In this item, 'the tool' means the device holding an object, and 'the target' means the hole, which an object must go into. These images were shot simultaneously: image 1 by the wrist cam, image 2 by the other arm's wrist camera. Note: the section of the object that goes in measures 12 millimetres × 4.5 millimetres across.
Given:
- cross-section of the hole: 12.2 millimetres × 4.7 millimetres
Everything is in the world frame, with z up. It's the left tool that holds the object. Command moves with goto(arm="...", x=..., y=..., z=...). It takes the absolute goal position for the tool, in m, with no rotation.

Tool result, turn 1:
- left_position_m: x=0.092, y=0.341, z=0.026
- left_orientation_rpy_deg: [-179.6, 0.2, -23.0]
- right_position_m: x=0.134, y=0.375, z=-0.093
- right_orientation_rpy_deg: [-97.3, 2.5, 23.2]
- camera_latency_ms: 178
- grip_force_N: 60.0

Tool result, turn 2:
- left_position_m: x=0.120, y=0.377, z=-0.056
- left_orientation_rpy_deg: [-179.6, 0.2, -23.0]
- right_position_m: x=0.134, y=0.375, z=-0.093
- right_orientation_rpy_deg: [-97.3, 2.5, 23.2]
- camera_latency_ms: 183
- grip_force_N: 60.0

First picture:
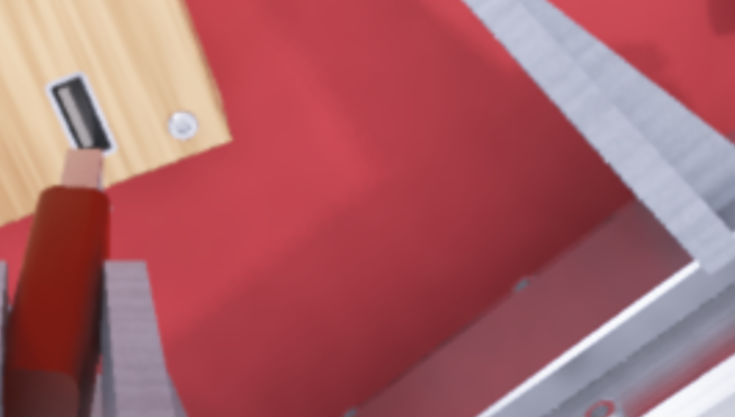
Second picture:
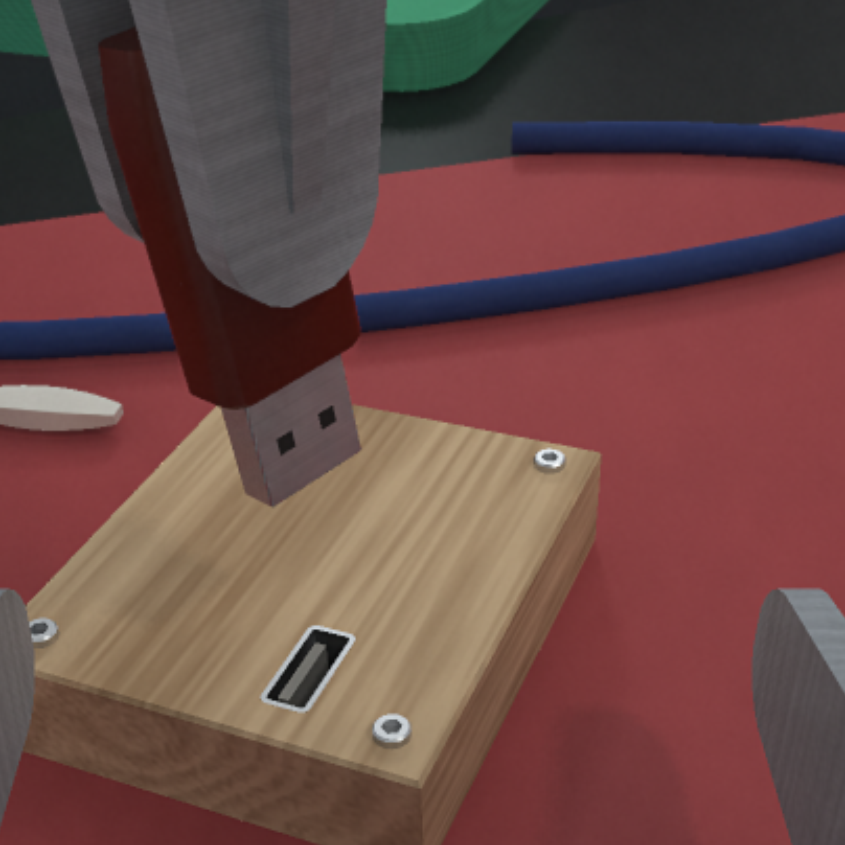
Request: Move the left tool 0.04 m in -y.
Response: goto(arm="left", x=0.120, y=0.337, z=-0.056)
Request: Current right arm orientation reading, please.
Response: [-97.3, 2.5, 23.2]
